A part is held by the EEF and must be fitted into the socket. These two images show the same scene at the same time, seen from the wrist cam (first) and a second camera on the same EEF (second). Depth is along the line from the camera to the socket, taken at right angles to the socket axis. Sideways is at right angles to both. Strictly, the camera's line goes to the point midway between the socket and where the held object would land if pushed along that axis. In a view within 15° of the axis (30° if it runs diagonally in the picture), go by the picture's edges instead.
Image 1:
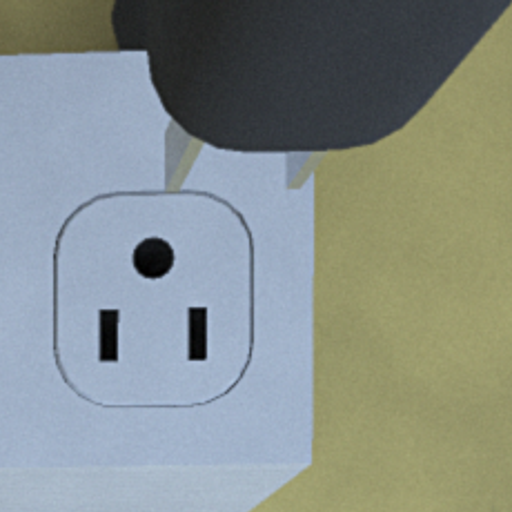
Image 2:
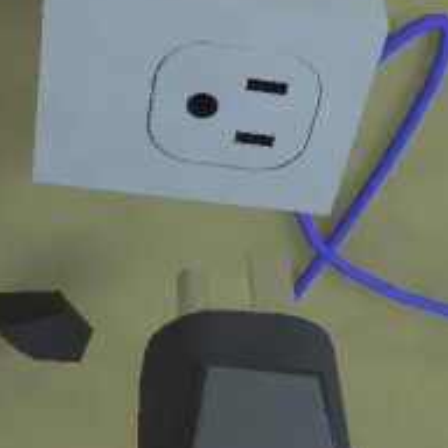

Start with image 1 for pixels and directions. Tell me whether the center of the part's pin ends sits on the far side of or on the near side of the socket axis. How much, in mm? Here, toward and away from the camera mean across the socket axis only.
Far side, 0.2 mm
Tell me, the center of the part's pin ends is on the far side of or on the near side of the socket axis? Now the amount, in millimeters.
Far side, 0.2 mm
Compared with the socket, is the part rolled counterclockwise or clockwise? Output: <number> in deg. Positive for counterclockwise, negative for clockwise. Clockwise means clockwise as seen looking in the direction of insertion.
0
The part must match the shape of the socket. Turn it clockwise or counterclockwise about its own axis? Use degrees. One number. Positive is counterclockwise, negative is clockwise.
0
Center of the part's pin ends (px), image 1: (232, 112)
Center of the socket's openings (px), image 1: (153, 299)
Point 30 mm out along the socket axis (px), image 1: (215, 184)
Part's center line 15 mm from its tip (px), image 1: (283, 18)
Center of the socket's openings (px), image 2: (233, 110)
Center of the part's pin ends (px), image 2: (228, 278)
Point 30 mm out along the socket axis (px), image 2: (236, 220)
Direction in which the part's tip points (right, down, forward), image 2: [-0.11, -0.67, 0.73]
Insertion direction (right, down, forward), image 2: [-0.07, -0.67, 0.74]
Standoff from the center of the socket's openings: 41.8 mm
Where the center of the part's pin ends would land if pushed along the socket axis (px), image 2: (226, 116)
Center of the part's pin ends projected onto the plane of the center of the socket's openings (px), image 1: (141, 291)
